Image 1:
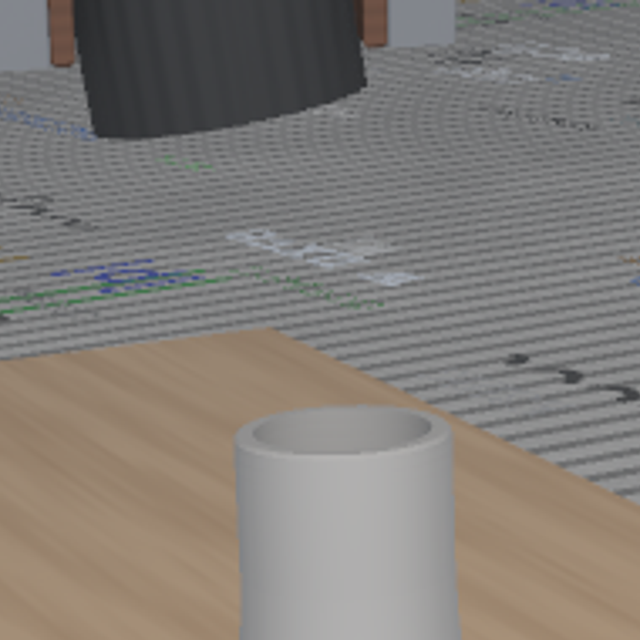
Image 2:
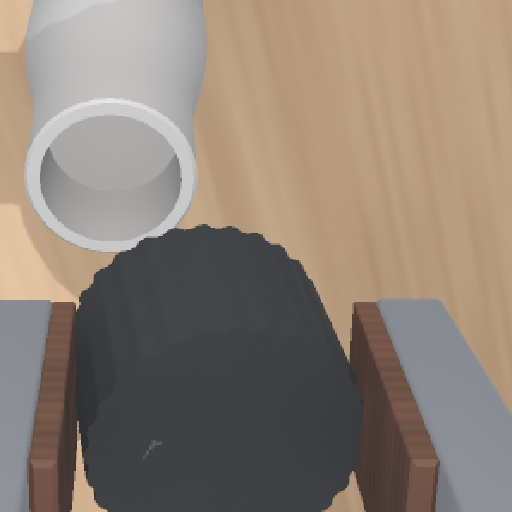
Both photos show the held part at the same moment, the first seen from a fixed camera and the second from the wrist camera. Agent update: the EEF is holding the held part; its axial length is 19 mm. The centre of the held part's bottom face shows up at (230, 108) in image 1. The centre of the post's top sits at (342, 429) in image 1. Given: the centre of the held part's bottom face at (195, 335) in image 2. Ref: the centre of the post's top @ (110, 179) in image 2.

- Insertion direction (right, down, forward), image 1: [0.05, 0.94, 0.34]
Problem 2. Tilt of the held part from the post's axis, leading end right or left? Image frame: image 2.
Left
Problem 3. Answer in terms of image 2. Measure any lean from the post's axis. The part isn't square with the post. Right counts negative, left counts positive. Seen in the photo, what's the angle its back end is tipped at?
-8°
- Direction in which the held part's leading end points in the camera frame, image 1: [0.18, 0.93, 0.32]
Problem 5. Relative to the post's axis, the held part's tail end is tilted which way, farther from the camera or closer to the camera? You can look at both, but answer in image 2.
Farther
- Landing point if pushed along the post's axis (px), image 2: (186, 192)
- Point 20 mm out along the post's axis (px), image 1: (335, 244)
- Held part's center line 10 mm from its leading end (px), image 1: (212, 12)
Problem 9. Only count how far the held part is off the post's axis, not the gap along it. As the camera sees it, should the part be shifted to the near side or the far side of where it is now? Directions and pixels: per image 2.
the near side
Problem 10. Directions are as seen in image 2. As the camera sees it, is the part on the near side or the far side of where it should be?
the far side
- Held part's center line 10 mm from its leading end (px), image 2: (211, 390)
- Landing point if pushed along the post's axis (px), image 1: (245, 431)
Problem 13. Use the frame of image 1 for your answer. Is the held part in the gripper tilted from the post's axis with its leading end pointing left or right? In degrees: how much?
8° right
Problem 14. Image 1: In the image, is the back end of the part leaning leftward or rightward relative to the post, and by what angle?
Leftward, 8°
